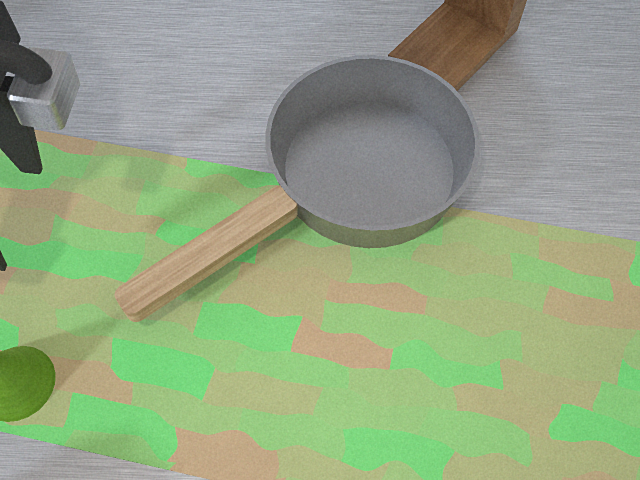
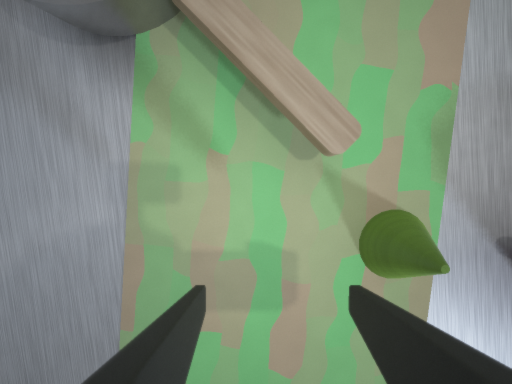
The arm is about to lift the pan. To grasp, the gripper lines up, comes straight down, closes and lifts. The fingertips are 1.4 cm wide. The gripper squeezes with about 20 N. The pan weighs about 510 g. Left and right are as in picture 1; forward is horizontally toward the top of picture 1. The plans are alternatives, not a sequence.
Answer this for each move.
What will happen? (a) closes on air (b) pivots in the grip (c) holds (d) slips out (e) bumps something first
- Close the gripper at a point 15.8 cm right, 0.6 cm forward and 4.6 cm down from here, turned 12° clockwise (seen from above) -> e
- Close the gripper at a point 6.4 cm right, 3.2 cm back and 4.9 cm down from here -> d
